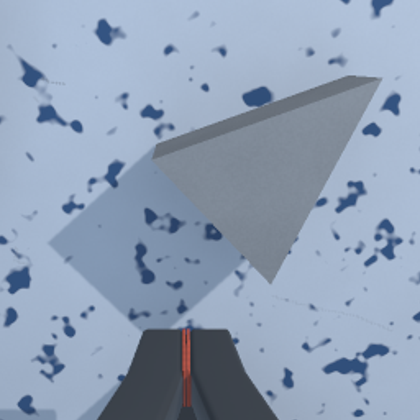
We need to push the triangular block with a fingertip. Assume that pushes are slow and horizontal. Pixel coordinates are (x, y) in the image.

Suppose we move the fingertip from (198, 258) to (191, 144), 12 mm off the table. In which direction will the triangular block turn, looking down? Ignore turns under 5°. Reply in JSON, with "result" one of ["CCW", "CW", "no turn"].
{"result": "CW"}

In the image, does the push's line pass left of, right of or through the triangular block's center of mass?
Left of it

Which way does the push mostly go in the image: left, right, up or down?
up
